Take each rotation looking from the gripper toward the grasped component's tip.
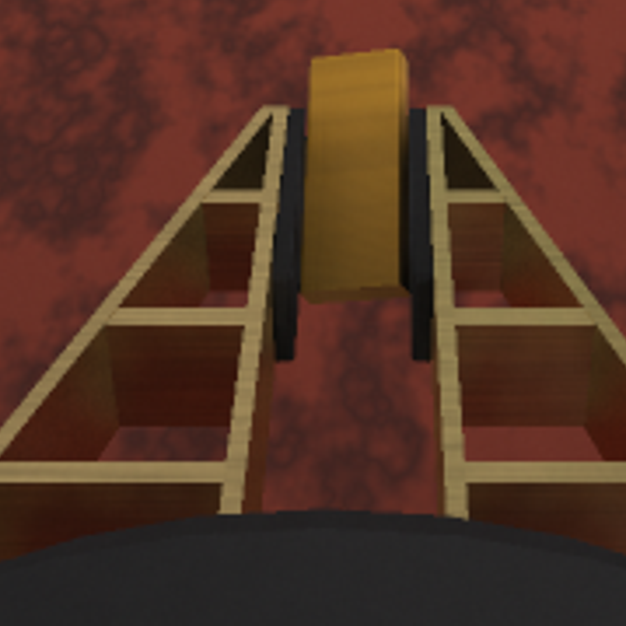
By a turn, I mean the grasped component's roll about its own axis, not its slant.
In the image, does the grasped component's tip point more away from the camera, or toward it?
away
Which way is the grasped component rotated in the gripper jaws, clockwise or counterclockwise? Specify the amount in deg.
15° counterclockwise
